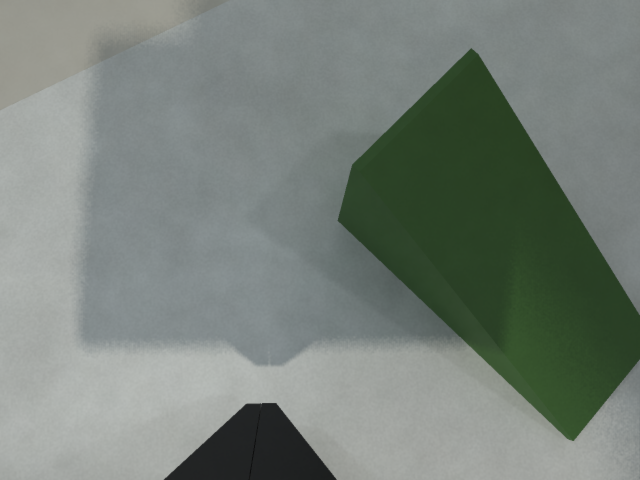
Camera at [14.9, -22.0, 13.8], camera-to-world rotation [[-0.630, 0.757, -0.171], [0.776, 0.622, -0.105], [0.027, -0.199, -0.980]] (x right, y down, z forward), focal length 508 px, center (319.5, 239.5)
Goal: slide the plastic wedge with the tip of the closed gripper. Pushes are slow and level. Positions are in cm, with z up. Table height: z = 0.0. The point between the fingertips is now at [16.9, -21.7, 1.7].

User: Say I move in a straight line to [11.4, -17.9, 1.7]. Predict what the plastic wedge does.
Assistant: It slides, and turns counterclockwise by about 20° (seen from above).
